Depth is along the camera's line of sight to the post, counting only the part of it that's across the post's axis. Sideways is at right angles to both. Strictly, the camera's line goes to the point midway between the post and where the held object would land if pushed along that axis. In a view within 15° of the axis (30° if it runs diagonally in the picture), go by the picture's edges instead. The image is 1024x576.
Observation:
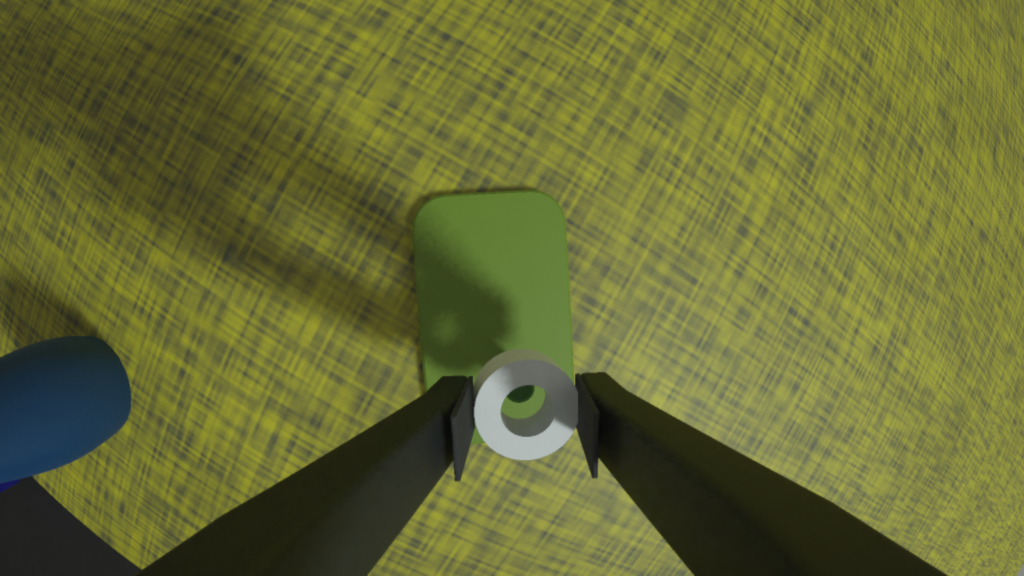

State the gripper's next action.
It's lined up and straight, so slide it straight on.
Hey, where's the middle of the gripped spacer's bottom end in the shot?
(520, 395)
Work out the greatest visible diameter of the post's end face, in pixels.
23 px
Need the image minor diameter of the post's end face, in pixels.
22 px
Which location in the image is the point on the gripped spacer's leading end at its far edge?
(540, 434)
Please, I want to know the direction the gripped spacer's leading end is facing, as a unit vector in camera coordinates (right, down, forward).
[-0.12, -0.06, 0.99]
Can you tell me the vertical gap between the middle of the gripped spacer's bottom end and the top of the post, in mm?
7 mm
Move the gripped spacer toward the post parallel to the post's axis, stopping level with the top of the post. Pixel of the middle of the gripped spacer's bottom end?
(517, 389)
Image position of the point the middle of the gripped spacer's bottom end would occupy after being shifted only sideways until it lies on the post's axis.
(523, 395)
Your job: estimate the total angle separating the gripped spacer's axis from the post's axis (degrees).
0°
